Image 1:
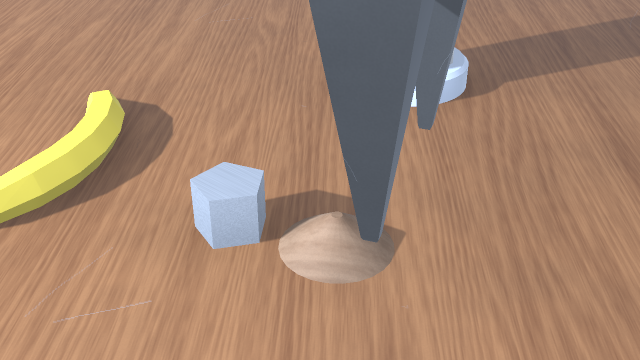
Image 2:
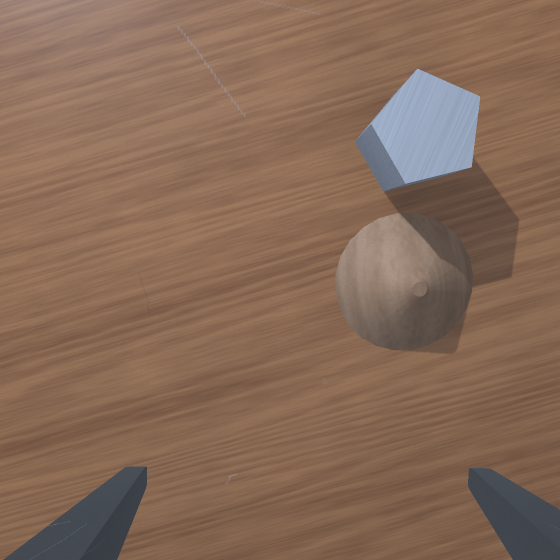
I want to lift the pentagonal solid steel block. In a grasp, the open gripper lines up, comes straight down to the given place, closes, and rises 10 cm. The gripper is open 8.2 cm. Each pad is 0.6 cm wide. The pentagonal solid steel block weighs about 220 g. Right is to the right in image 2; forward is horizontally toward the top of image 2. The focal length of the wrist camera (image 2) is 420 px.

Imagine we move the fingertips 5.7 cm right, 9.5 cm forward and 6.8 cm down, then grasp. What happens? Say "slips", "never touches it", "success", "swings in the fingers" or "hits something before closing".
success
